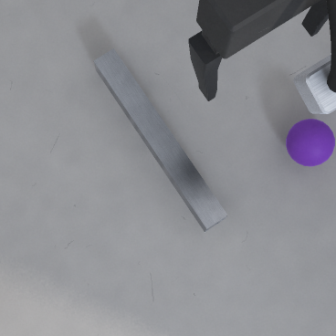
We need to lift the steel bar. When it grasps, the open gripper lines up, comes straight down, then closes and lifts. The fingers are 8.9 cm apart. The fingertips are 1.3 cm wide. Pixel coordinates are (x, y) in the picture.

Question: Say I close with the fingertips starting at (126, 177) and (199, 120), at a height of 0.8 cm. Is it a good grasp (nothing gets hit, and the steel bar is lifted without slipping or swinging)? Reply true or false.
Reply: true
